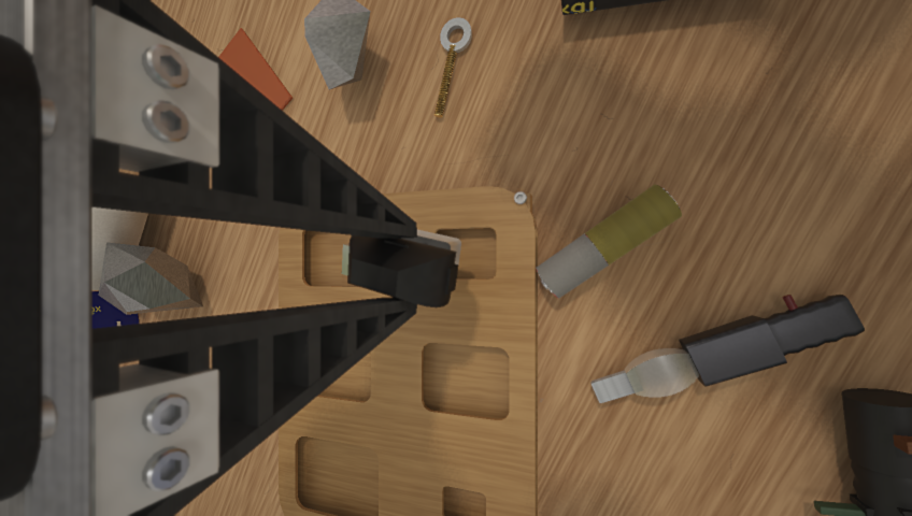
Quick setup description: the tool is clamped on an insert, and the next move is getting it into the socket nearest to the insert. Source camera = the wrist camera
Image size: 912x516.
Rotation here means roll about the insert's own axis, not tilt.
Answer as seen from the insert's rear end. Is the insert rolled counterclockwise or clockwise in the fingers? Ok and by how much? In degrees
Clockwise, 14°
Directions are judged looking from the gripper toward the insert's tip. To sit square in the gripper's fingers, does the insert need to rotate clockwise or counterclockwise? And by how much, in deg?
Counterclockwise, 14°
